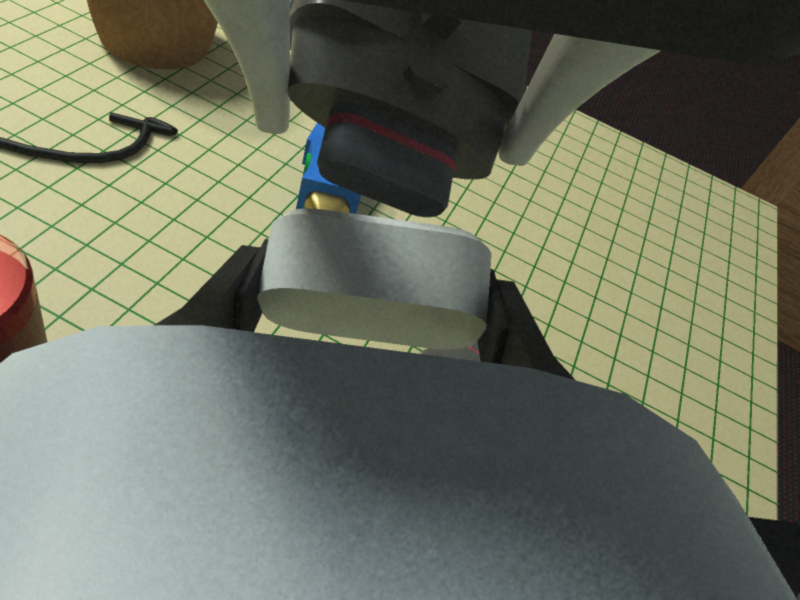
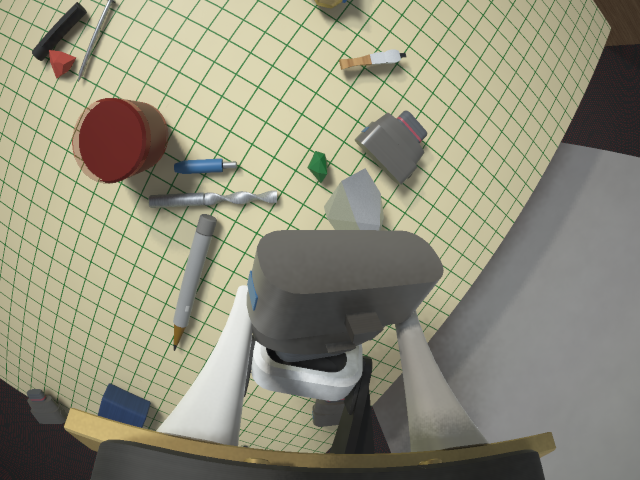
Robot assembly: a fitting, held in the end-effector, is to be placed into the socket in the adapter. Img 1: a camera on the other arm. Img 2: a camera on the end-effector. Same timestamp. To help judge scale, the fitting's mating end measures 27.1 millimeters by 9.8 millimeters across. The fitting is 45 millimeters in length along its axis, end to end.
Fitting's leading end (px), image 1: [383, 191]
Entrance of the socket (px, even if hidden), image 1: [375, 236]
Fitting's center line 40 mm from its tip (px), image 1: [418, 22]
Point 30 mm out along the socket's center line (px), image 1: [393, 102]
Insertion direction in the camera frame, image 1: [-0.11, 0.94, -0.33]
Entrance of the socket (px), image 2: [307, 353]
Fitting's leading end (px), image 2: [312, 346]
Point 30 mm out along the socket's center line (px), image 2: [326, 303]
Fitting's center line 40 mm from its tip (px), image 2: [353, 270]
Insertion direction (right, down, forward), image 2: [-0.22, 0.74, 0.64]
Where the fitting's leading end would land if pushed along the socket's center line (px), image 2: [307, 358]
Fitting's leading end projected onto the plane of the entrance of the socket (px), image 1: [377, 231]
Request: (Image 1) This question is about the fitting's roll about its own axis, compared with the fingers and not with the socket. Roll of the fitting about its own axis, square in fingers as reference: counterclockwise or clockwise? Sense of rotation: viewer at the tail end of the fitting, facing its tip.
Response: Counterclockwise
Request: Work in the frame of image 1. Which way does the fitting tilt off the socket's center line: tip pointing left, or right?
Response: Left
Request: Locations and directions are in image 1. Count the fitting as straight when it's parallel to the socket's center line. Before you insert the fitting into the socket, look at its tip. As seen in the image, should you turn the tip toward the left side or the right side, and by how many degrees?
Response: The right side, 4 degrees
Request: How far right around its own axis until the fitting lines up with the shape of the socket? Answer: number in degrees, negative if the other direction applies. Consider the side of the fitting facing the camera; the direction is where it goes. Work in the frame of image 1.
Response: -23
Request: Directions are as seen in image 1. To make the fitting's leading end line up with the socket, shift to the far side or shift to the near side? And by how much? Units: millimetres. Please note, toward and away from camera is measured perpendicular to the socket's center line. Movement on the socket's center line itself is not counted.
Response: Far side, 2.2 mm
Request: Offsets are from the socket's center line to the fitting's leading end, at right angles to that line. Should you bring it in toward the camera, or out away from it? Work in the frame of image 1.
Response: Out away from it
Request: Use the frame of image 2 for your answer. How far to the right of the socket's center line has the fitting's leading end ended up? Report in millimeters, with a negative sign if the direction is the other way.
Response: 0.8
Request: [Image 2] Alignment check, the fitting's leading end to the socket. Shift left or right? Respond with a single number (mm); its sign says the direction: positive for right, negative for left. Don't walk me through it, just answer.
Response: -0.8
